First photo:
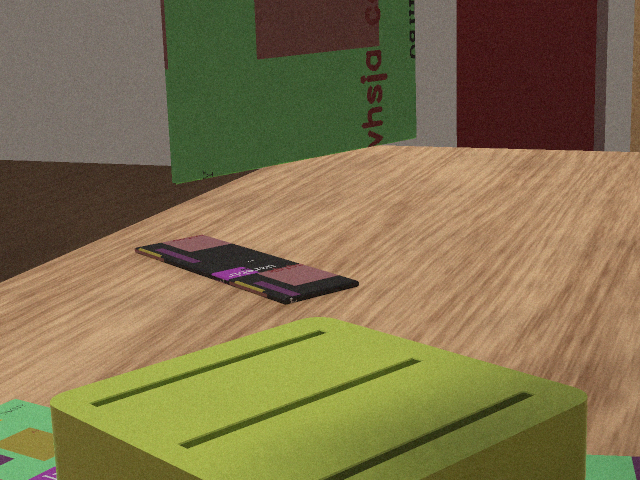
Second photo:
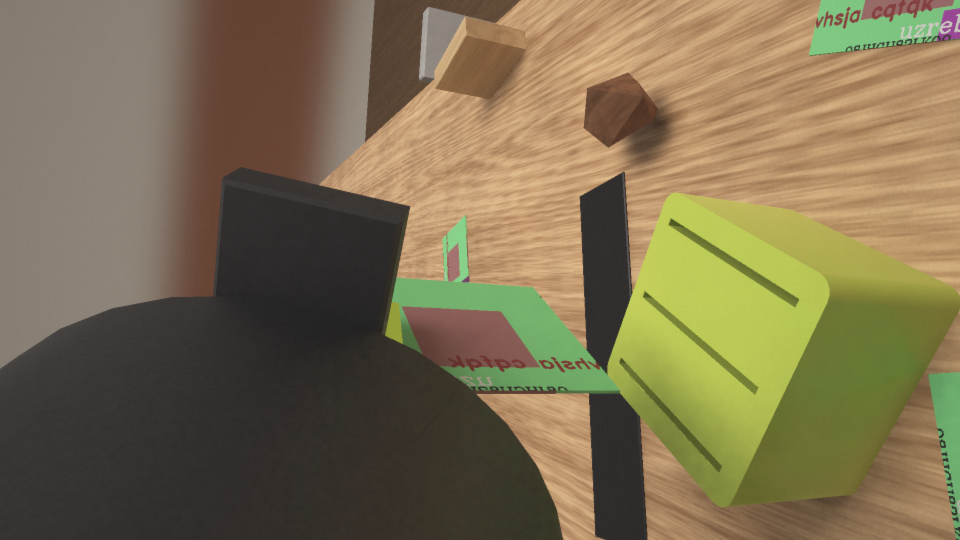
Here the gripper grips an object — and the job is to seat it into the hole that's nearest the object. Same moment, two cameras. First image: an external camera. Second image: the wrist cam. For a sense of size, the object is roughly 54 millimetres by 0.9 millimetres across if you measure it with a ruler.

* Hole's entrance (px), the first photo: (310, 398)
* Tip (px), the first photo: (305, 159)
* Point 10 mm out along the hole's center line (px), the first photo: (309, 344)
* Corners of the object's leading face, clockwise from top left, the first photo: (179, 182), (407, 138), (411, 139), (183, 183)
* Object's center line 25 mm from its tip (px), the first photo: (299, 6)
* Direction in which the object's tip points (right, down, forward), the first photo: [0.03, 0.97, 0.24]
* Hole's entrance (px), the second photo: (692, 336)
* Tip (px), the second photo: (571, 333)
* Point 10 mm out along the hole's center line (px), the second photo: (665, 335)
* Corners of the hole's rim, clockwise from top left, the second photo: (644, 291), (757, 387), (754, 395), (642, 297)
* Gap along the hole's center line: 42.3 mm
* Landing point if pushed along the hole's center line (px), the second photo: (694, 337)
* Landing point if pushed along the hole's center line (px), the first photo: (313, 397)
